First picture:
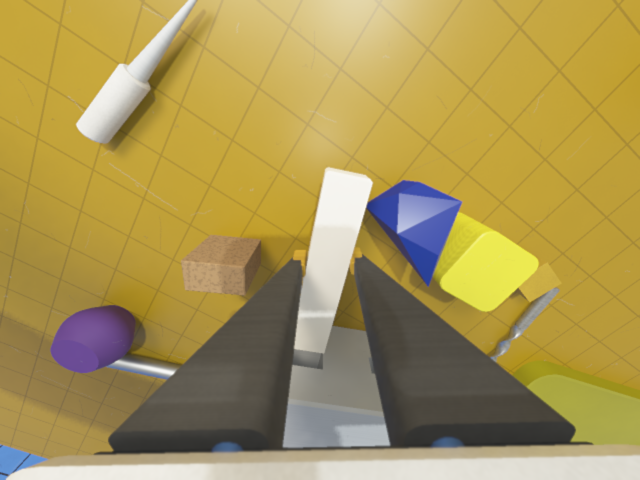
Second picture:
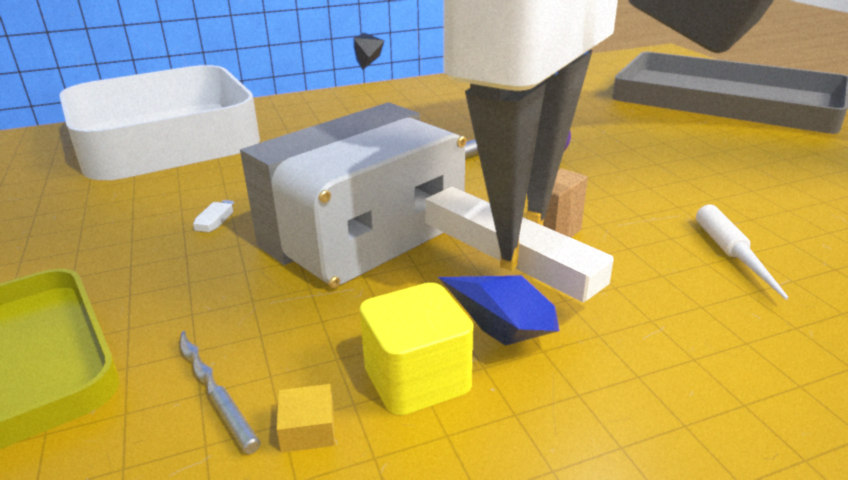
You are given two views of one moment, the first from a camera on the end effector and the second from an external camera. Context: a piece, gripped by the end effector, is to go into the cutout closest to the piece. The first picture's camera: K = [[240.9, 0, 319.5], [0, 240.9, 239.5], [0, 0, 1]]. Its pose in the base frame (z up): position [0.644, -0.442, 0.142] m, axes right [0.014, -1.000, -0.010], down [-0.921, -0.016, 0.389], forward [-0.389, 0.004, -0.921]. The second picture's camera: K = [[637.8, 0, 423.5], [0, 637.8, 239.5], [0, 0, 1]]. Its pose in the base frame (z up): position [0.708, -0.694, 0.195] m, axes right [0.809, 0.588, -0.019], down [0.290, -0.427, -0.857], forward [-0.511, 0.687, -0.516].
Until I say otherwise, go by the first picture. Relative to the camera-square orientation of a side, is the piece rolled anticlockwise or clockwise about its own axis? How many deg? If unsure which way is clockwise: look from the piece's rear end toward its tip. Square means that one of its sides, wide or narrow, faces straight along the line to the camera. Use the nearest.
anticlockwise, 7.3°
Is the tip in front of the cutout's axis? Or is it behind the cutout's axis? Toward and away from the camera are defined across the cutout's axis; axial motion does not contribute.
behind
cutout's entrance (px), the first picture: [305, 354]
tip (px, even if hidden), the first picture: [307, 342]
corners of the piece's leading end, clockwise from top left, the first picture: [294, 332], [321, 336], [321, 353], [291, 348]
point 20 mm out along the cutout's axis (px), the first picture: [311, 330]
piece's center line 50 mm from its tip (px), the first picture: [323, 275]
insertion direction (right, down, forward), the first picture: [-0.20, 0.90, 0.38]
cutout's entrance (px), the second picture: [429, 194]
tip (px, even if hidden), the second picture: [437, 204]
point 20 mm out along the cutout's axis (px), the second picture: [454, 205]
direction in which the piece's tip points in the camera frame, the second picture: [-0.69, -0.36, 0.63]
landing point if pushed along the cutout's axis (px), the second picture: [429, 200]
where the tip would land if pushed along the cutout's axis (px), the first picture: [305, 349]
